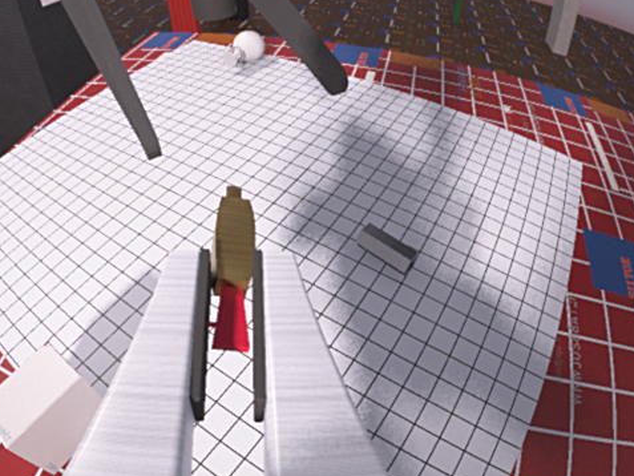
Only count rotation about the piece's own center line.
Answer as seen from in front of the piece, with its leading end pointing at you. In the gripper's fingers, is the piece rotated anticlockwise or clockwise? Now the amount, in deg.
9.5° anticlockwise

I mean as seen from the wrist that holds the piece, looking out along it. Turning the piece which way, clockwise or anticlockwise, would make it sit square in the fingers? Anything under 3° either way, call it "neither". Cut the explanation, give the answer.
Anticlockwise
